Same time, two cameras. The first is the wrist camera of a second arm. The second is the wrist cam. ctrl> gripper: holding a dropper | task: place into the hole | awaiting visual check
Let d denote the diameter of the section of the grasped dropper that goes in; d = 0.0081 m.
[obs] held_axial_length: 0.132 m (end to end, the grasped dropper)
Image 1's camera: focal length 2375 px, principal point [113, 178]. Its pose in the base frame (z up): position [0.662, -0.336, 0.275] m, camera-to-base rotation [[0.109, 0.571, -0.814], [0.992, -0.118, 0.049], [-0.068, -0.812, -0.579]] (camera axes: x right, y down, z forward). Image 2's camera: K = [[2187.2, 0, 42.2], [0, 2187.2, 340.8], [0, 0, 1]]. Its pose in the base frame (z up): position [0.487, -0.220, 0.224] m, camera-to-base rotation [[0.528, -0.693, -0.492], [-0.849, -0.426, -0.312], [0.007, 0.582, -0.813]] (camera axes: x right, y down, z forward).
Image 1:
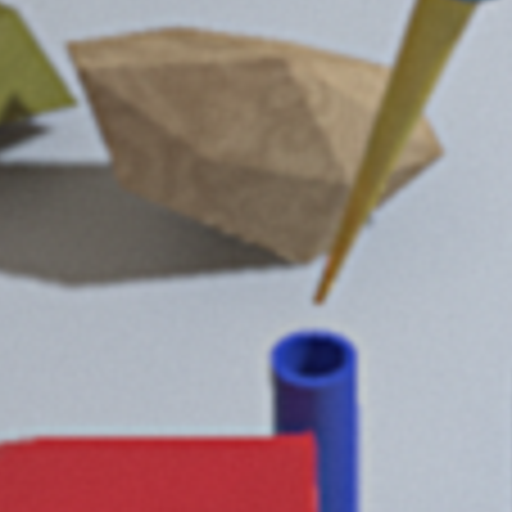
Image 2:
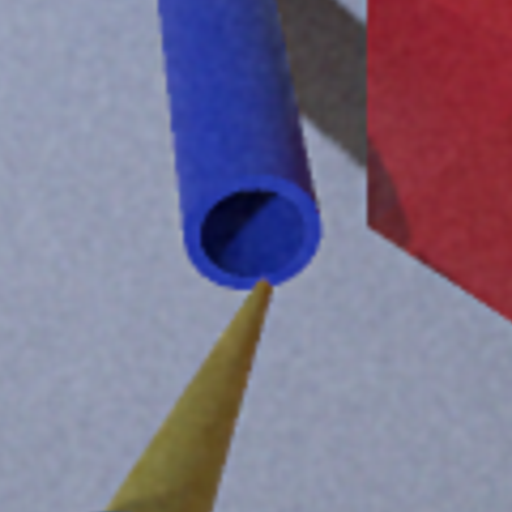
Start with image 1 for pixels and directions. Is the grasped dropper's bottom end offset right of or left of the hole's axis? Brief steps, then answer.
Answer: Tip at [318, 302], hole at [313, 356]
Gap along the axis ≈ 10.6 mm
Pushed straight in, it lands at [319, 360]
Its miss has a component of 5.5 px right
Scale that way ≈ 7.08 px/mm
Offset = 5.5 / 7.08 = 0.8 mm
Answer: Right
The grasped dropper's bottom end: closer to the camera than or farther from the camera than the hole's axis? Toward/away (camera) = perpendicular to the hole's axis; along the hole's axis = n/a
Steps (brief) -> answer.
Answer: Image 1: tip at [318, 302], hole at [313, 356]
Image 2: tip at [263, 288], hole at [252, 233]
Let g be the gap along the axis, d the offset away from image 1's camera, and s the offset to the right in image 1
s ≈ 0.8 mm
In image 1 it looks 7.6 mm out along the axis: 0.77 g + 0.64 d = 7.6
In image 2 it looks 0.2 mm across the axis (right is positive): -0.79 d - 0.62 s = 0.2
Solving: g = 10.6 mm, d = -0.9 mm
Answer: Closer
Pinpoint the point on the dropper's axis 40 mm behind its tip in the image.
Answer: [416, 72]
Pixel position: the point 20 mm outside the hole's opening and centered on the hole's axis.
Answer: [311, 245]
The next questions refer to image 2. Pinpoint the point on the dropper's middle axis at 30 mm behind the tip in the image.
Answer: [197, 433]
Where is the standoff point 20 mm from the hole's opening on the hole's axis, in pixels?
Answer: [272, 363]
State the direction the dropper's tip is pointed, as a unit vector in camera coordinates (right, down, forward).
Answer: [0.25, -0.38, 0.89]
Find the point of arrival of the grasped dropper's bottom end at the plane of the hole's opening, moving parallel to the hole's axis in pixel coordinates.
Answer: [253, 222]
